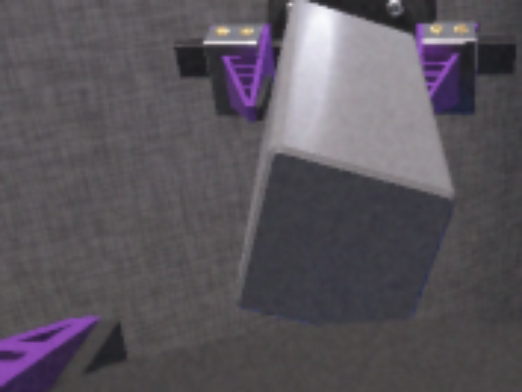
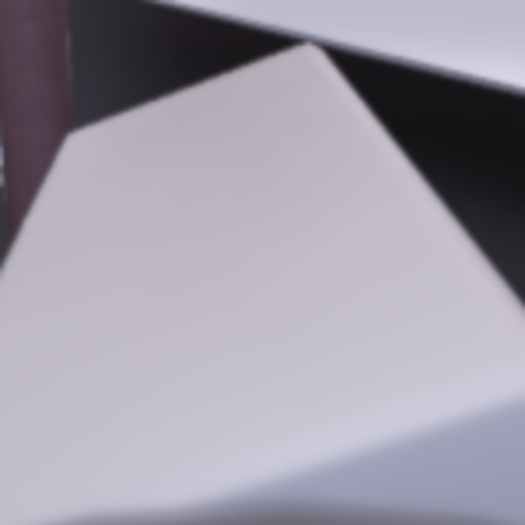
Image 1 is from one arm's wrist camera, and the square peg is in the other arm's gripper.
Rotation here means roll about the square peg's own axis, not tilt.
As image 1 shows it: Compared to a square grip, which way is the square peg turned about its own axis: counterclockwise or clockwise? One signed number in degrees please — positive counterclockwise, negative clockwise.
-19

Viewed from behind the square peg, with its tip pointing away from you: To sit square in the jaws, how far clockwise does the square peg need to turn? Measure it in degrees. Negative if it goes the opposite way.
+19

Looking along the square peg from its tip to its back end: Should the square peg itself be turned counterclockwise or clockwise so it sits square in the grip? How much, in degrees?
counterclockwise, 19°
